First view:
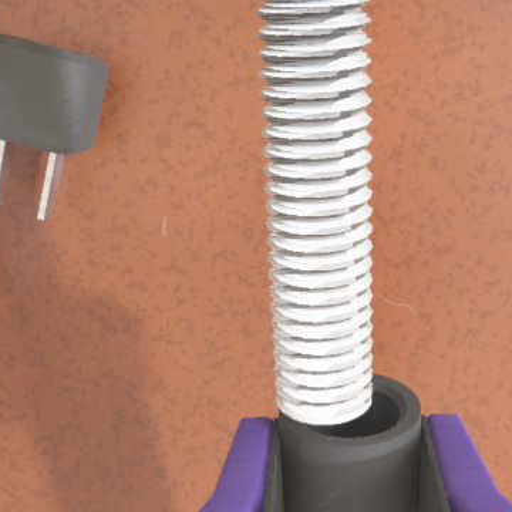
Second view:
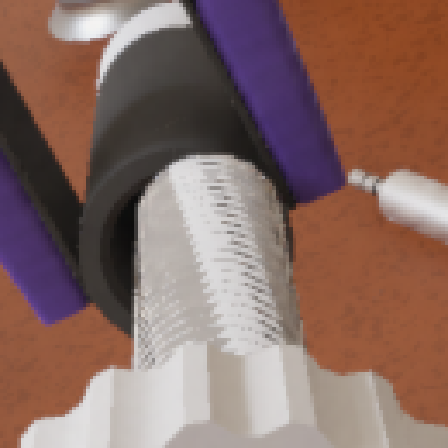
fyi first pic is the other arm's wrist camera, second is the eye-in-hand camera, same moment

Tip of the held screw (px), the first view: (324, 401)
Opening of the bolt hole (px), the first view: (349, 406)
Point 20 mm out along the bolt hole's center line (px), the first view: (347, 296)
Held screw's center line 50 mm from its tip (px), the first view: (314, 92)
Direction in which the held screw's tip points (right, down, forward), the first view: [0.04, 0.92, 0.39]
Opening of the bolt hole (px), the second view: (186, 251)
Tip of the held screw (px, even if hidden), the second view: (209, 221)
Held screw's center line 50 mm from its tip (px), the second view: (223, 408)
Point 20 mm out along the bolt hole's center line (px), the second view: (187, 316)
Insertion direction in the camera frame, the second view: [0.03, -0.26, 0.97]
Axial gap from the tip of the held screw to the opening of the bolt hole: 2.7 mm
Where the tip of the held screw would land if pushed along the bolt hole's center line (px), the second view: (209, 213)
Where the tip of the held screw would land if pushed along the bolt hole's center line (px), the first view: (324, 415)

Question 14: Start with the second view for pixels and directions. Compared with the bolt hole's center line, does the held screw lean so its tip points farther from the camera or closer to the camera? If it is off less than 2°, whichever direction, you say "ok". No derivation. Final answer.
ok

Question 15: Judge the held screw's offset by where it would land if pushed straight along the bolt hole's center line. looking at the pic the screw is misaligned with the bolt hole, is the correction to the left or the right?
to the left

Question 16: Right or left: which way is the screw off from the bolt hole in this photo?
It's off to the right.

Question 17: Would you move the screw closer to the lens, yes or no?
No

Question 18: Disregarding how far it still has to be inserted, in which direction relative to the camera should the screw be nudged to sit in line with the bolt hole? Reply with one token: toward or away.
away
